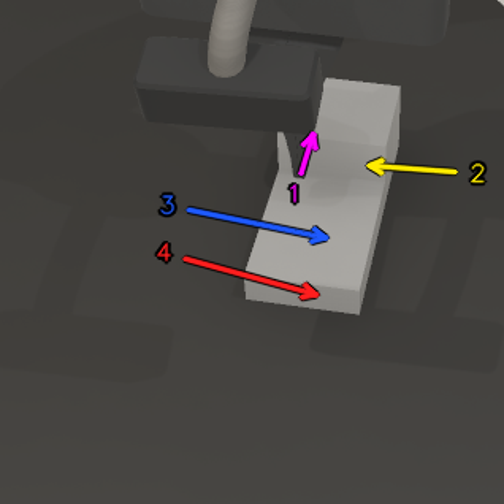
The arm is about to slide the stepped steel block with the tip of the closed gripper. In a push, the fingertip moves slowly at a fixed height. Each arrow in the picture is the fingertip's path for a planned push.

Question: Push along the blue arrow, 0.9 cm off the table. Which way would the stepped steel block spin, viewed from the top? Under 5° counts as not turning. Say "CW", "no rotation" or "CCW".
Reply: CCW
